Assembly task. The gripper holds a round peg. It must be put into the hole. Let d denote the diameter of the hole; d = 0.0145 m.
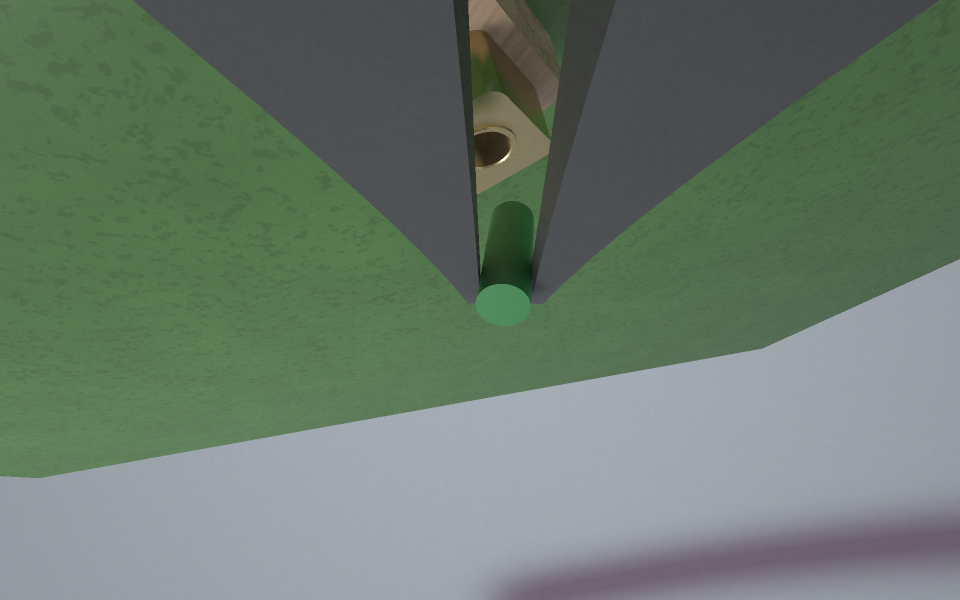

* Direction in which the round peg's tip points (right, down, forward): [0.11, -0.63, 0.77]
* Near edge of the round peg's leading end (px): [510, 200]
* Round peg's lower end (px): [512, 220]
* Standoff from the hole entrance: 19.2 mm
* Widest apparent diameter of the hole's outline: 53 px
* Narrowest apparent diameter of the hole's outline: 33 px

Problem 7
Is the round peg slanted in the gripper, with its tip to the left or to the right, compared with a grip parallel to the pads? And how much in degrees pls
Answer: 5° right

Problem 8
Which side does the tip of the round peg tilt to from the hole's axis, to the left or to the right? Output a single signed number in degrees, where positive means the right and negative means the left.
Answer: +10
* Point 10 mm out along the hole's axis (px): [492, 181]

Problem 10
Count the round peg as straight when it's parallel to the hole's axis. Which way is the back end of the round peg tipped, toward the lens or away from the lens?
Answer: Toward the lens
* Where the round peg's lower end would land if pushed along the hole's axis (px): [497, 162]
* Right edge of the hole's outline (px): [511, 144]
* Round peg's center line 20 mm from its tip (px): [507, 262]
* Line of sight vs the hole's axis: 53°
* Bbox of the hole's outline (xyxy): [459, 132, 511, 168]

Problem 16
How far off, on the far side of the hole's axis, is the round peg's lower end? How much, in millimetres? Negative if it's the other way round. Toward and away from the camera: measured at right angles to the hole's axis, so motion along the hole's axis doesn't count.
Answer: +6.2

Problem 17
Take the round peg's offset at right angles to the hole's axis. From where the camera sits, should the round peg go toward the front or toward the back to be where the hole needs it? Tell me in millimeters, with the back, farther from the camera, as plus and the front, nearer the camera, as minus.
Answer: -6.2 mm
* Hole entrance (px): [485, 151]
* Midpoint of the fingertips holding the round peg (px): [505, 289]
